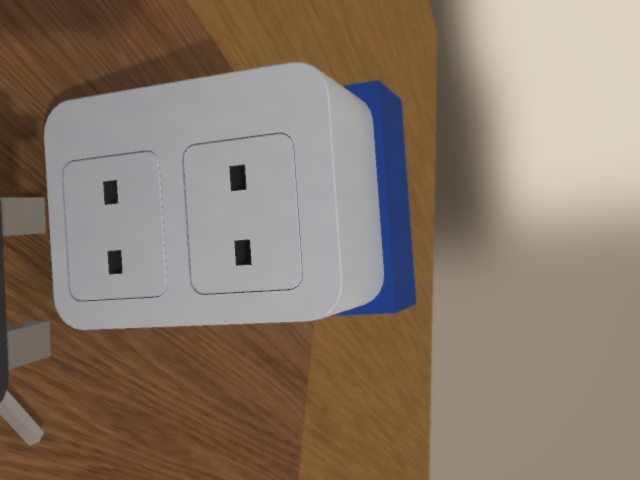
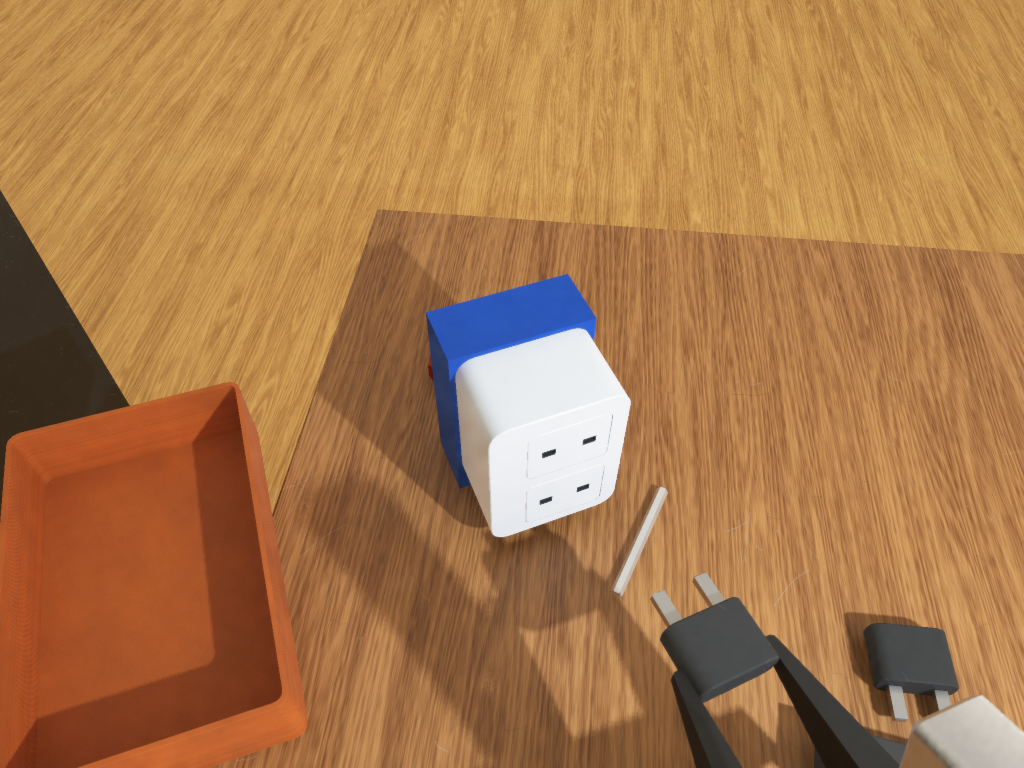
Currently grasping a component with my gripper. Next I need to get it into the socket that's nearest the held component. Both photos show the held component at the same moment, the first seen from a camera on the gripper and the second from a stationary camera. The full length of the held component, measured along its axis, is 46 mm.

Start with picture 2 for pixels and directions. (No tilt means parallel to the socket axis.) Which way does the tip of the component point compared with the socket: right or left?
Left
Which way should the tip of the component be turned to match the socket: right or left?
Right
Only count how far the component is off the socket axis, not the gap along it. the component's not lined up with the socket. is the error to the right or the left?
to the right
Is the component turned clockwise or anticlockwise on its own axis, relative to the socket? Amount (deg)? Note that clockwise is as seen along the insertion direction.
4 degrees clockwise
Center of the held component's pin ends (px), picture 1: [40, 276]
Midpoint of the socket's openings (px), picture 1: [240, 215]
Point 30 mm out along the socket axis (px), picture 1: [188, 211]
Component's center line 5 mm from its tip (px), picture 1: [20, 280]
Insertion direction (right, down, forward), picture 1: [0.33, 0.00, 0.94]
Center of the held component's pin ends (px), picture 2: [677, 584]
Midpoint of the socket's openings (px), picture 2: [569, 446]
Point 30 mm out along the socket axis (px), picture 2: [595, 495]
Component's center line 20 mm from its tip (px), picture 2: [703, 624]
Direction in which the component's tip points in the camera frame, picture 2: [-0.42, -0.70, 0.58]
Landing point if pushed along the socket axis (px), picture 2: [594, 438]
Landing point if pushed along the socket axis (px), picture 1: [244, 262]
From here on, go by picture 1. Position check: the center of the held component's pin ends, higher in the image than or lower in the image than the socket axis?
Lower
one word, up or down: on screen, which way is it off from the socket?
down
